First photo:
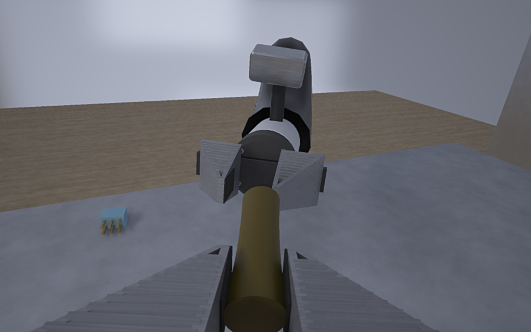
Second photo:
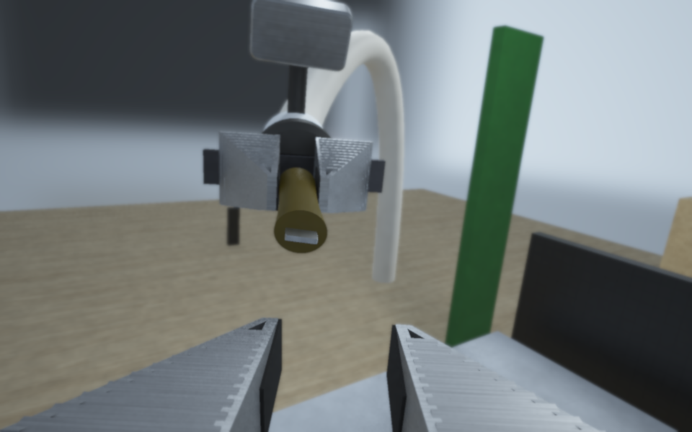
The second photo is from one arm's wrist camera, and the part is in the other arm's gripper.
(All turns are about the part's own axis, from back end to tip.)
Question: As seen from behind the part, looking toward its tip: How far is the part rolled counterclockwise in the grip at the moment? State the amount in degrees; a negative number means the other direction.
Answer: +6
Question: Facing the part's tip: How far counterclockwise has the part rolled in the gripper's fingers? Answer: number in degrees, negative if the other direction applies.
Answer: -6
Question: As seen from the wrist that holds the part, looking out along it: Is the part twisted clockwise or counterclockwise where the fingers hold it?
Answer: counterclockwise
